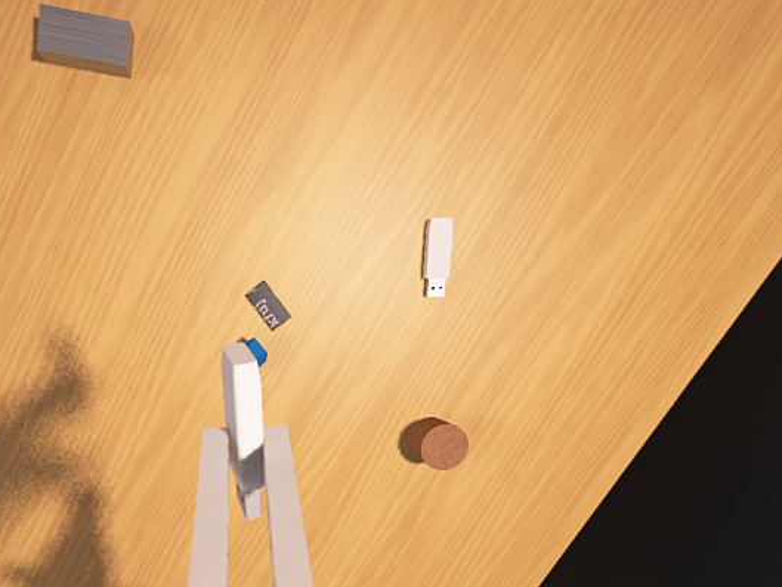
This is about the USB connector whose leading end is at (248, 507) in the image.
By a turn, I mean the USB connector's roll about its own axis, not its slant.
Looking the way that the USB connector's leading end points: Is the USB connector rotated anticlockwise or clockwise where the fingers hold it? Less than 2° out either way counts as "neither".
anticlockwise
